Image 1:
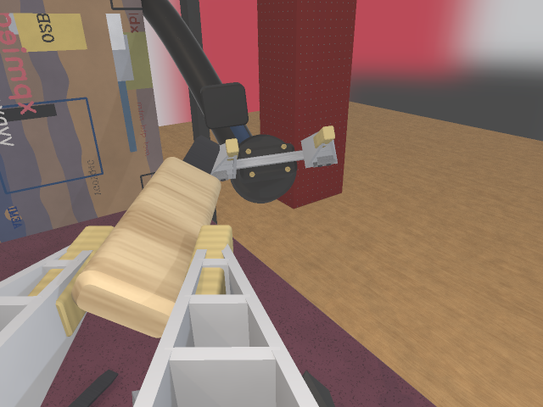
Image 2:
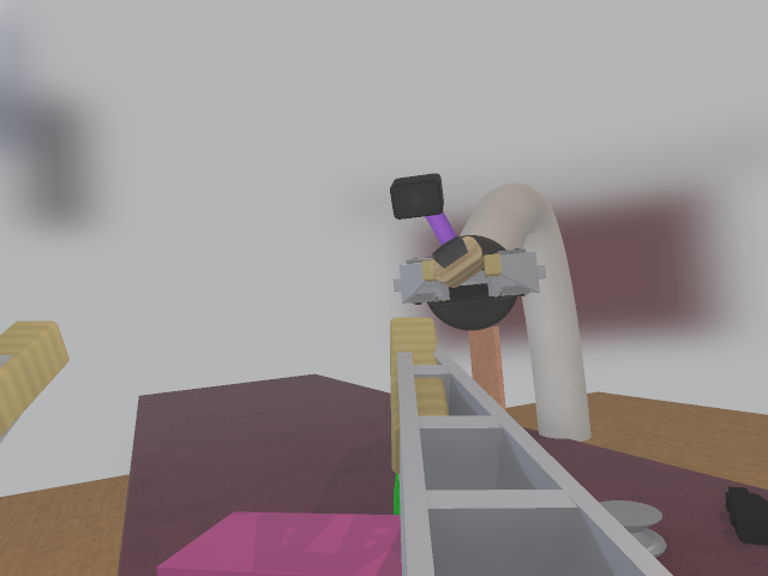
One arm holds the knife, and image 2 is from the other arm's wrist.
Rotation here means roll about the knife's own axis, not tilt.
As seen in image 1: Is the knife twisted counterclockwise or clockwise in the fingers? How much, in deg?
30° clockwise

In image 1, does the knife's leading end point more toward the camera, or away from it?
away

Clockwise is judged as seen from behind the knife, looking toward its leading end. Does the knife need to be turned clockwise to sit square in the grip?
no
